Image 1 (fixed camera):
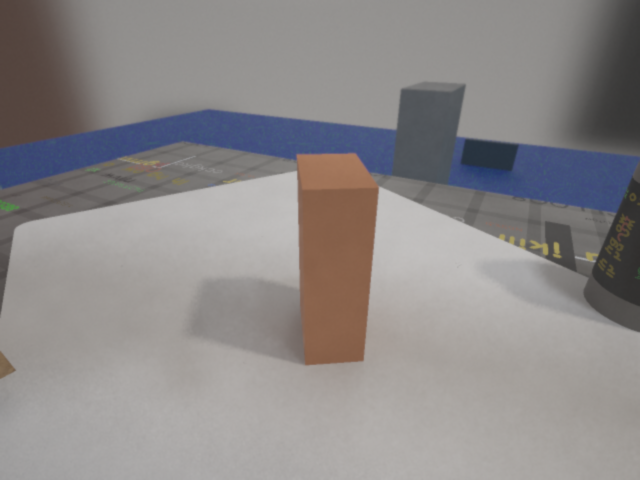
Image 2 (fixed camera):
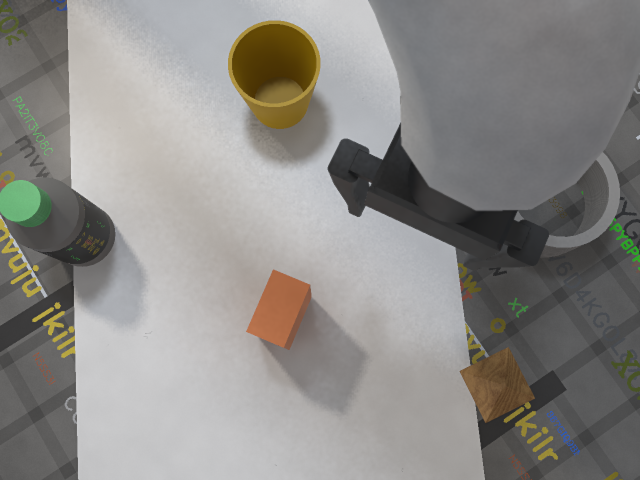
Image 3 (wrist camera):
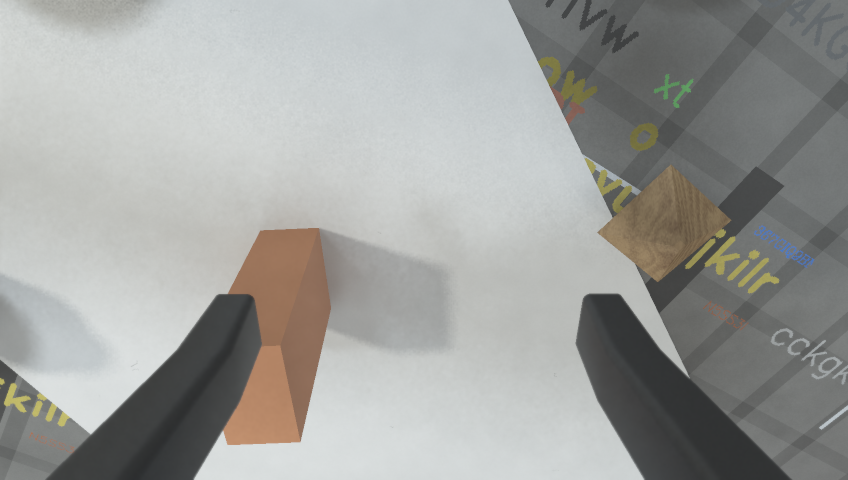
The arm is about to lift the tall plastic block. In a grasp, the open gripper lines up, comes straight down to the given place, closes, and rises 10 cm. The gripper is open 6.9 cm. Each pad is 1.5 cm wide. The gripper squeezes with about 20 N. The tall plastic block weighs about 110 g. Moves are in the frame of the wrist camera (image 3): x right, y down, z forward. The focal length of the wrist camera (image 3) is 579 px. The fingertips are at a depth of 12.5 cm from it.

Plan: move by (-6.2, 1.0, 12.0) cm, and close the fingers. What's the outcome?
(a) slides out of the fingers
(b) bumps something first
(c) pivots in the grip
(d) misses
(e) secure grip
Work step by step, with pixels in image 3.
Open fingertips: (191, 304) and (355, 304)
Their height above the table: 4.4 cm
Way in: clear.
The fingers overlap it by 4.4 cm from their tips.
Width at the pads: 2.8 cm
Once gripped, the pads press on it head-on.
Weight: about 110 g
Center of mass: (278, 324), 1.1 cm horizontally from the middle of where it's gripped
The pads can hold that.
Answer: e
